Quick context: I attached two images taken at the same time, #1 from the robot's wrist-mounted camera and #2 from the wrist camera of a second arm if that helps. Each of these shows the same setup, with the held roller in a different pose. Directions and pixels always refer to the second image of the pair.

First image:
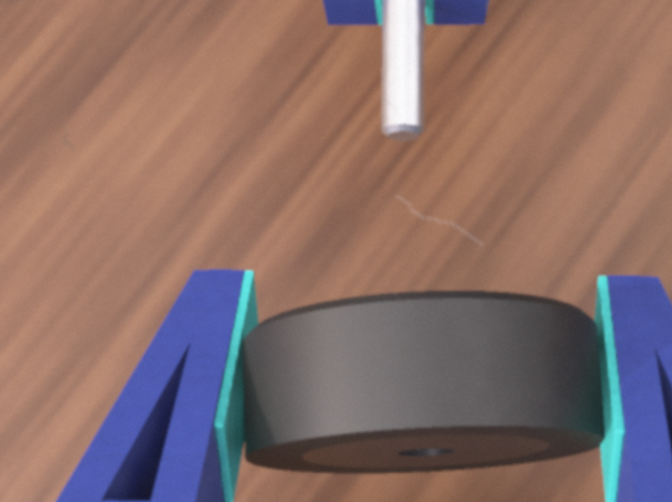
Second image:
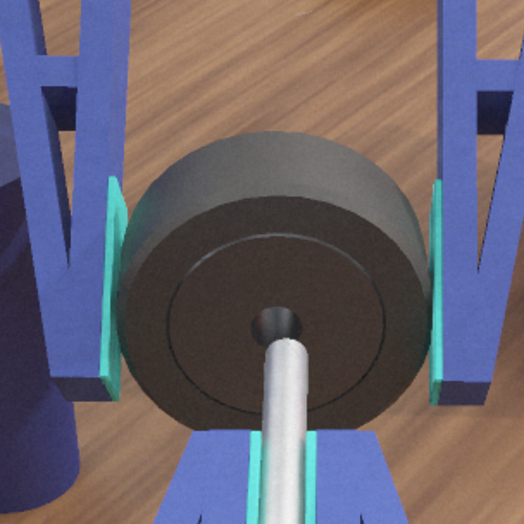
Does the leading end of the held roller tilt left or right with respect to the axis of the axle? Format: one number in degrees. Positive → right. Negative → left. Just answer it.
3
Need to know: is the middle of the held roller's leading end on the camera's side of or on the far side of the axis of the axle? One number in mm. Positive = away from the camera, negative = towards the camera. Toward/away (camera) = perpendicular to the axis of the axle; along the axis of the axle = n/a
7.3
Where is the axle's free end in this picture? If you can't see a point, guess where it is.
[286, 353]
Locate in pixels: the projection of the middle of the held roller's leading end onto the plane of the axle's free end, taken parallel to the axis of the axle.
[273, 424]

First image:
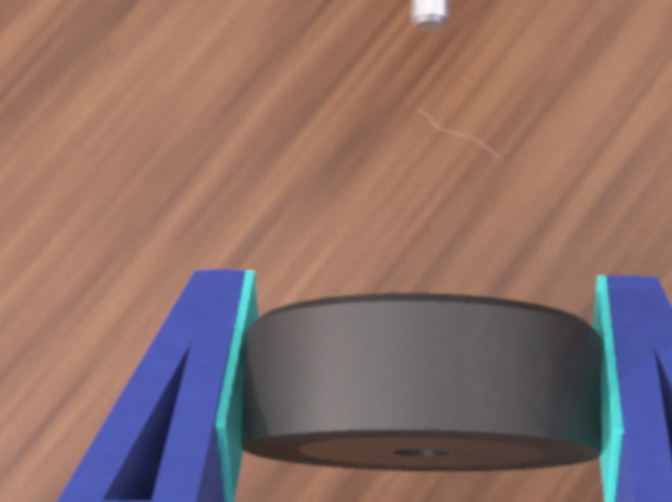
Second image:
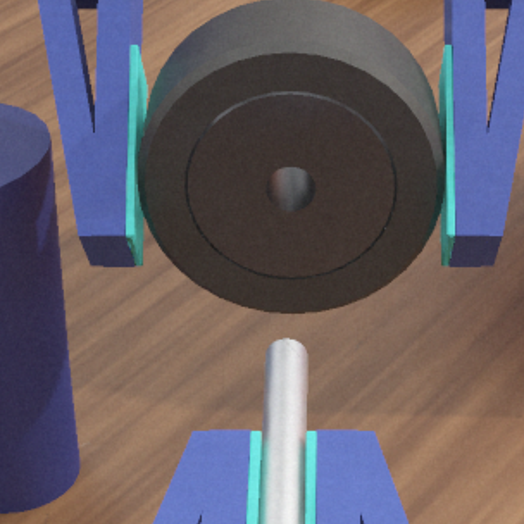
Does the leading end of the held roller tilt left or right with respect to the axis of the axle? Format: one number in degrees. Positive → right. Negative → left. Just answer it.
0
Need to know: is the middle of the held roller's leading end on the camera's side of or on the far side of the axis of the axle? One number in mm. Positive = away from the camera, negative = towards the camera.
0.0
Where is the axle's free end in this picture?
[286, 353]
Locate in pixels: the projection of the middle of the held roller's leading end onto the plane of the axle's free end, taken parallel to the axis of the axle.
[286, 353]
